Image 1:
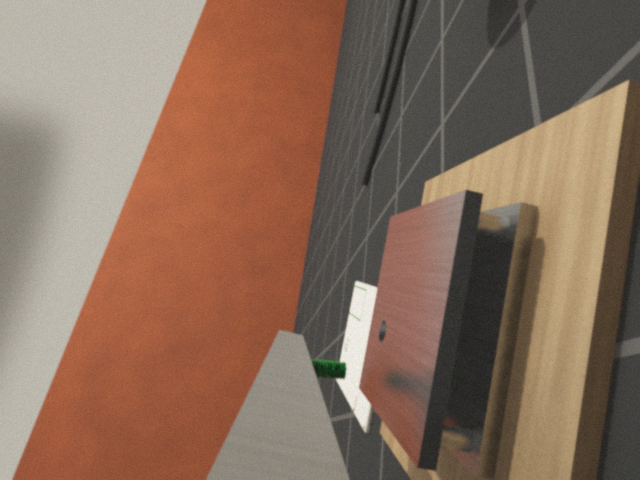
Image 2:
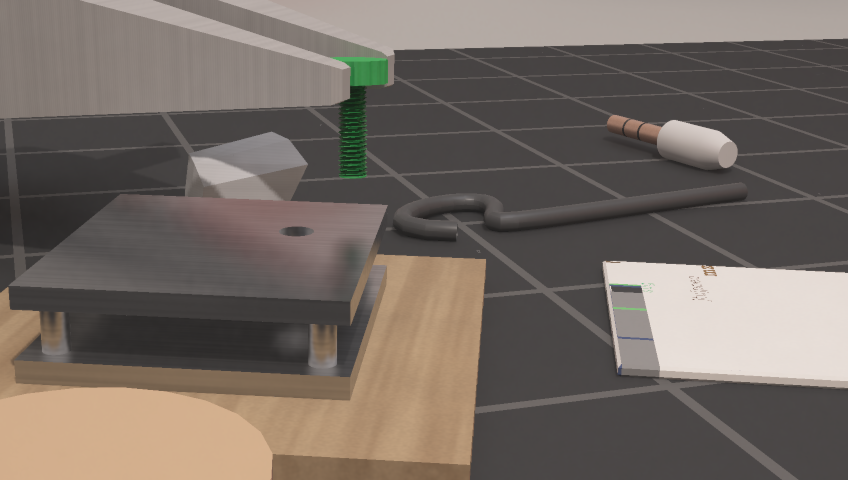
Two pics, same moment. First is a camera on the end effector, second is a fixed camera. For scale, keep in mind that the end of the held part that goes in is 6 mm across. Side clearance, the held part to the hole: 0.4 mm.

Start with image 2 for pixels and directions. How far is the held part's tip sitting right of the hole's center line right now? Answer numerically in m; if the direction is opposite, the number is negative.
0.011
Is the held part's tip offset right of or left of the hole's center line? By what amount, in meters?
right, 0.011 m
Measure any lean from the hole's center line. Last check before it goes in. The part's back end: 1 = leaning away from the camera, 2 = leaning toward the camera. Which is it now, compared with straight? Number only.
1
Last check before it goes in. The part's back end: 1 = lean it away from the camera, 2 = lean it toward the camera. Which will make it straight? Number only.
2
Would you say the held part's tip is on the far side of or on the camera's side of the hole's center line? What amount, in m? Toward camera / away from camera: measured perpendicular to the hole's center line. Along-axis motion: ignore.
far side, 0.014 m
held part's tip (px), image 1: (344, 370)
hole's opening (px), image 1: (382, 331)
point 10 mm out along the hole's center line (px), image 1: (352, 325)
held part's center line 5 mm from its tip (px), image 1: (330, 369)
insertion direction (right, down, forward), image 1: [0.97, 0.20, 0.11]
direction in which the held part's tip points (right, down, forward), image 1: [0.98, 0.12, 0.14]
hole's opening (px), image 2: (296, 231)
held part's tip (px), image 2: (352, 176)
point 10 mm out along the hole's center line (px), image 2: (296, 181)
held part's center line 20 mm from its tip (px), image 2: (352, 78)
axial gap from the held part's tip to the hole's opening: 0.007 m
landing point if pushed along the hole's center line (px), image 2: (352, 211)
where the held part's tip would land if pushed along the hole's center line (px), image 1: (366, 374)
